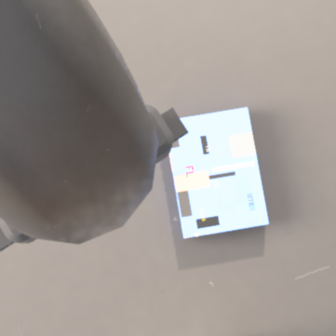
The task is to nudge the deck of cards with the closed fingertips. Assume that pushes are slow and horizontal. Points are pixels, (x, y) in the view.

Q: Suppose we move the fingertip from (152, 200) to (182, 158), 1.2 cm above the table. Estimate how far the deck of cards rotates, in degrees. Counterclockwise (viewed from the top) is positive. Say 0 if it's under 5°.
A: -18
